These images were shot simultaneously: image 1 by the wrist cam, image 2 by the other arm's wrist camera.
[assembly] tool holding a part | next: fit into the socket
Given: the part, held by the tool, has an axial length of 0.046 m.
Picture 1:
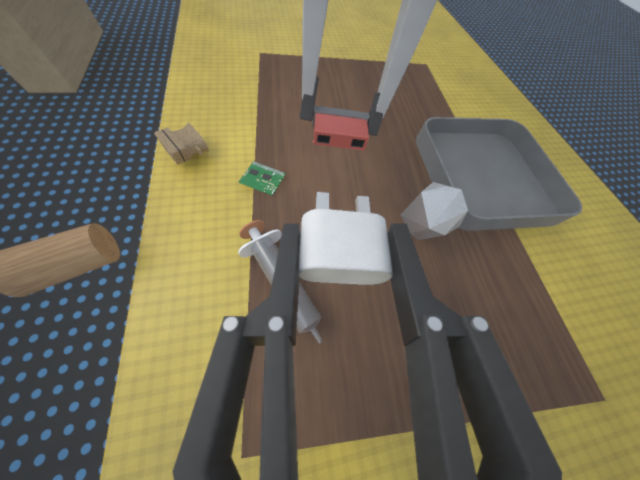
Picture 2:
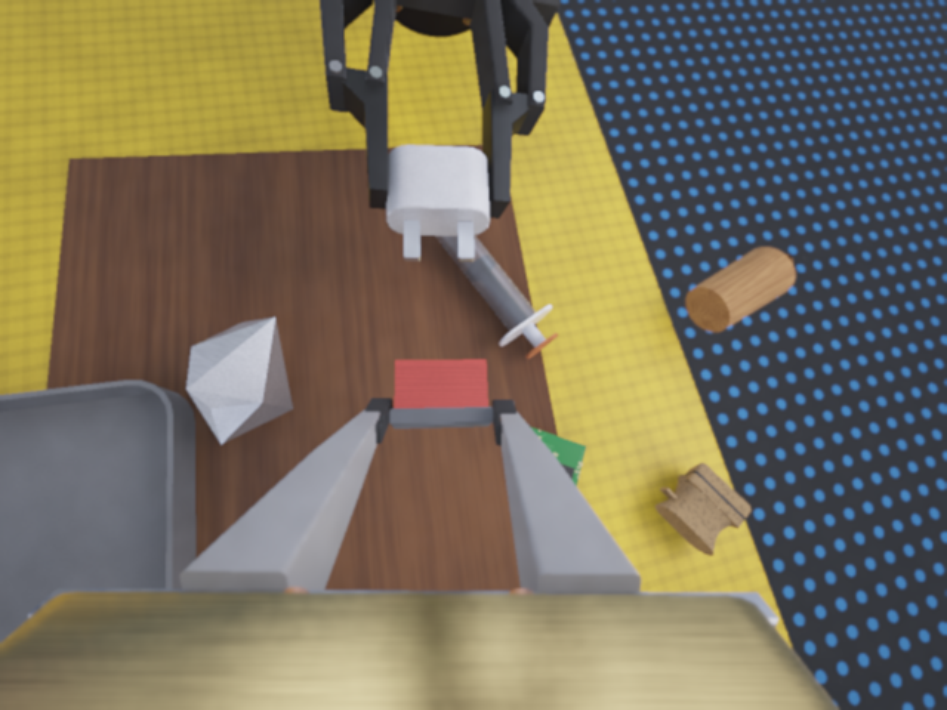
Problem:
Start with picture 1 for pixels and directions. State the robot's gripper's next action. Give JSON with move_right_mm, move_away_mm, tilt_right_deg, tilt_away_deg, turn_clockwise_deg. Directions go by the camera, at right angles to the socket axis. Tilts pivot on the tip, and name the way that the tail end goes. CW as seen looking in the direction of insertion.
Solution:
{"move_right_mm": 0.1, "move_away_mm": -0.1, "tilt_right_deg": 0, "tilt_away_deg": 0, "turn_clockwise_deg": 0}

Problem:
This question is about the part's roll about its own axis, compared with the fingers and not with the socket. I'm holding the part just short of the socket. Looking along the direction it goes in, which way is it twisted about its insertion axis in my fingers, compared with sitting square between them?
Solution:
Clockwise

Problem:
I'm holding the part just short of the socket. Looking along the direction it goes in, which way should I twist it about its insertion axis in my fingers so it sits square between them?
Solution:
Counterclockwise
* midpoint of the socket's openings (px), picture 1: [340, 141]
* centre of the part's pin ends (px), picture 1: [342, 196]
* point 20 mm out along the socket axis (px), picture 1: [341, 164]
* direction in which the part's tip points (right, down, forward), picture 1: [0.02, -0.89, 0.46]
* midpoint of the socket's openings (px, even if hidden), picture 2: [440, 363]
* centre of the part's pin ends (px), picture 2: [439, 259]
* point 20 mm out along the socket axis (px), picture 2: [440, 313]
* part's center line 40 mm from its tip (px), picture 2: [437, 174]
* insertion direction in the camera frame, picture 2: [0.03, 0.97, -0.25]
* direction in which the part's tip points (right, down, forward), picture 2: [0.04, 0.97, -0.25]
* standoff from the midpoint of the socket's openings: 43.4 mm
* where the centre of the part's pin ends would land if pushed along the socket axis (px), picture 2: [441, 363]
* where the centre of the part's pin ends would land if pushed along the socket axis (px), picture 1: [340, 141]

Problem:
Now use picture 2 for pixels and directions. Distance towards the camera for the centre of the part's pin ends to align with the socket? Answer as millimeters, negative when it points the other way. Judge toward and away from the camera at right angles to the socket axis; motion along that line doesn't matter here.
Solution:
0.1

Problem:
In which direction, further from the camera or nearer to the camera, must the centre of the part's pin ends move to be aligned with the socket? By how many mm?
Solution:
nearer, 0.1 mm
